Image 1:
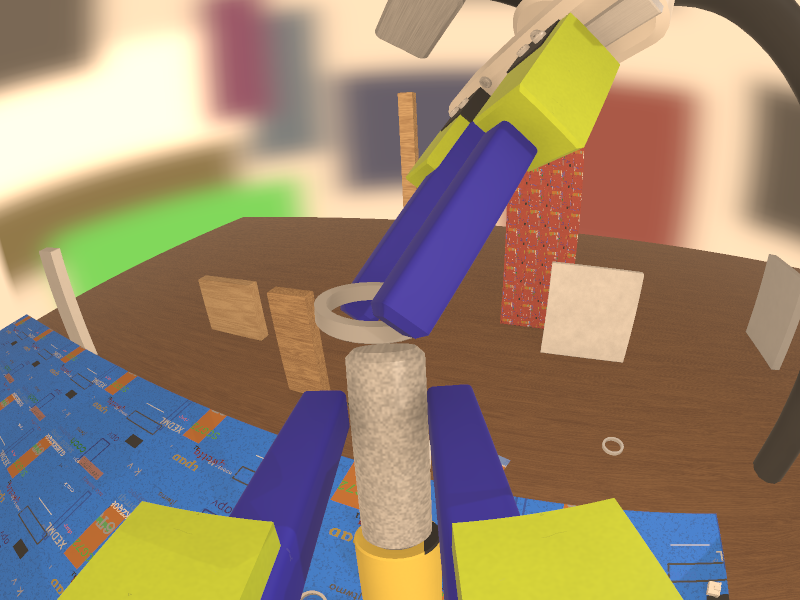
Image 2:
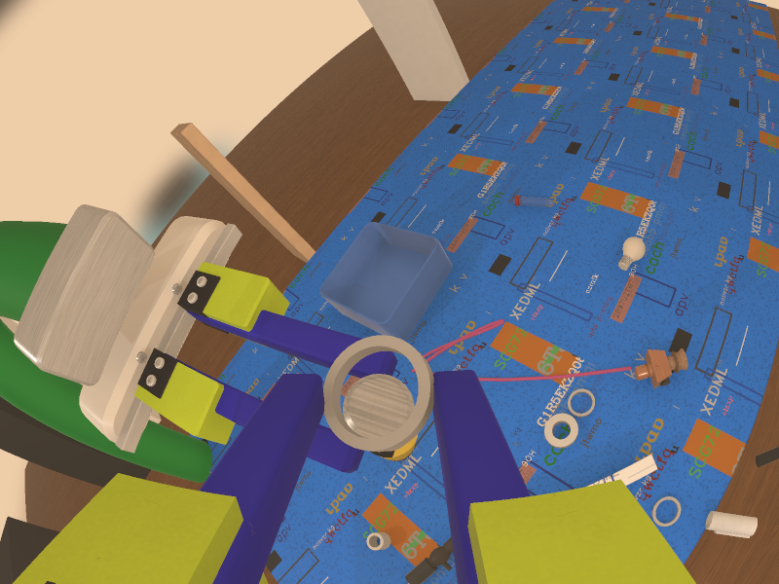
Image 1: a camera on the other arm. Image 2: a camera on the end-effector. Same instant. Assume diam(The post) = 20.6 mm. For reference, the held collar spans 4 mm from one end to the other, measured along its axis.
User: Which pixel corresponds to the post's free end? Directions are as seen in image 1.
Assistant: [384, 347]

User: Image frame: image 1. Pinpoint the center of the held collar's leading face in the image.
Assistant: [373, 317]

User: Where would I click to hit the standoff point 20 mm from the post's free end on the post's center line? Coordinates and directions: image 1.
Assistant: [380, 269]

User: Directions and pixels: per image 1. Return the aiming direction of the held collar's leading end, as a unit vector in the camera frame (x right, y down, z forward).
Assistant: [-0.03, 0.93, 0.36]

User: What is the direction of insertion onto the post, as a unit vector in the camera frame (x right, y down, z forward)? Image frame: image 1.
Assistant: [0.06, 1.00, 0.02]

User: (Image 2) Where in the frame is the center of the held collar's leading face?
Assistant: [380, 394]

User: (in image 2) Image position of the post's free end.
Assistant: [377, 407]

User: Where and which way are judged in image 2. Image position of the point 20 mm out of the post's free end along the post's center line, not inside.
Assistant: [371, 393]

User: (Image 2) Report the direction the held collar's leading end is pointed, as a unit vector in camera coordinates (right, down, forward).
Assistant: [0.40, 0.44, 0.81]

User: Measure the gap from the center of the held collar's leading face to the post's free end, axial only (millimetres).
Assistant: 8

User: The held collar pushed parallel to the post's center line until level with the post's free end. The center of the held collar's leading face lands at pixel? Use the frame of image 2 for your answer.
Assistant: [382, 400]

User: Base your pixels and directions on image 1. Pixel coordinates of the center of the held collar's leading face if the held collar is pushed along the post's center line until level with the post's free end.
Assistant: [375, 347]

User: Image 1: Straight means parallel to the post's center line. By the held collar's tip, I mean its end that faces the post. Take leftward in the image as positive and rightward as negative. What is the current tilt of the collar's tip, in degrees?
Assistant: 3°

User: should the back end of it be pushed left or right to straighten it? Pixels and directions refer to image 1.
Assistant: left

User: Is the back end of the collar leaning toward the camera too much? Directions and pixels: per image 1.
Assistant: Yes

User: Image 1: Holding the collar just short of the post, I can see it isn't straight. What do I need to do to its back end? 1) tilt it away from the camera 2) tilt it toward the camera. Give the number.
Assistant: 1

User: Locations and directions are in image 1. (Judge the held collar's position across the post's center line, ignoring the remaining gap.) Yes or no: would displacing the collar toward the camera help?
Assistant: Yes

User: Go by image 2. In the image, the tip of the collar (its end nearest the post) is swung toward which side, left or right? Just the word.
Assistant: right

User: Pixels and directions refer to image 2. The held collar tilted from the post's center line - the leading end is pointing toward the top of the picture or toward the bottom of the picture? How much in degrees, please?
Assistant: 2° down

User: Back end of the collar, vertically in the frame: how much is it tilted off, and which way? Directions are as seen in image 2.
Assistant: 2°, up
